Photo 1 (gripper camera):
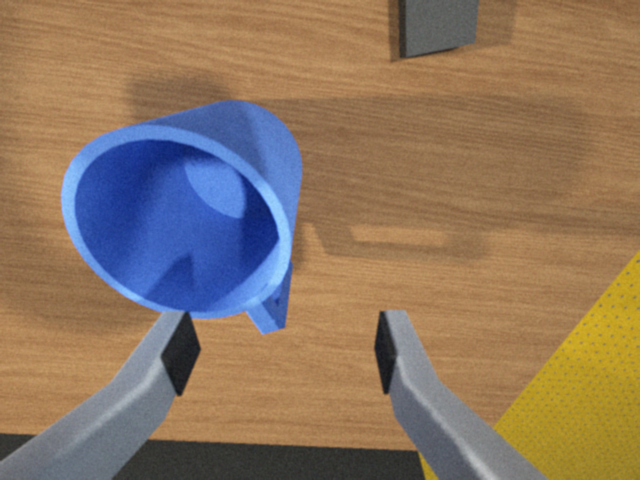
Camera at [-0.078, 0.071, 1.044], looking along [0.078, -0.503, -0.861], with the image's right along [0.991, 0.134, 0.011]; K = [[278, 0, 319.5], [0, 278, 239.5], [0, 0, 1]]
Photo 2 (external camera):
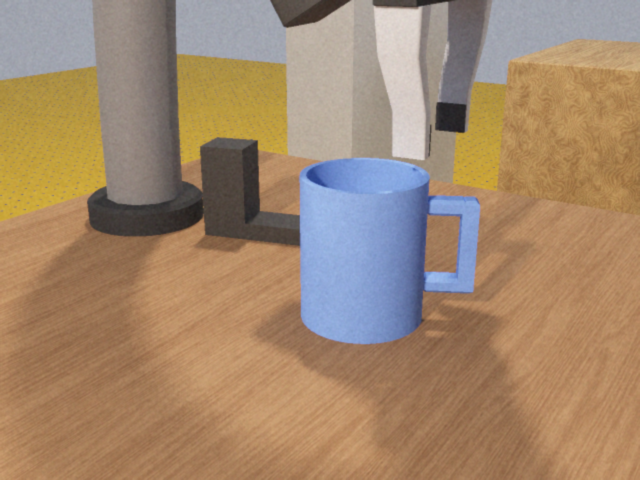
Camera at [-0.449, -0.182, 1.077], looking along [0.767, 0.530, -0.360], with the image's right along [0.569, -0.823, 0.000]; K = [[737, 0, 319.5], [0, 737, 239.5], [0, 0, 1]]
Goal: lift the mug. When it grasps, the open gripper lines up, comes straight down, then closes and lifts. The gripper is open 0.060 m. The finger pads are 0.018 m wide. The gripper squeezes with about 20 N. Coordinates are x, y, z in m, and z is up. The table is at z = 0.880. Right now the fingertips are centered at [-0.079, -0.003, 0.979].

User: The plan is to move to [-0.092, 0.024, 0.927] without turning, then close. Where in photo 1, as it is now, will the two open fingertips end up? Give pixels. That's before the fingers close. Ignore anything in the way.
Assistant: [203, 191] and [339, 191]

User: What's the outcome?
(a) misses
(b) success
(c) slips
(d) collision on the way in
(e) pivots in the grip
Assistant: b

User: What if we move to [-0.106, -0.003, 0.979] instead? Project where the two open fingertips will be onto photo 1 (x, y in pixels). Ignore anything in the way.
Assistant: [110, 323] and [294, 322]
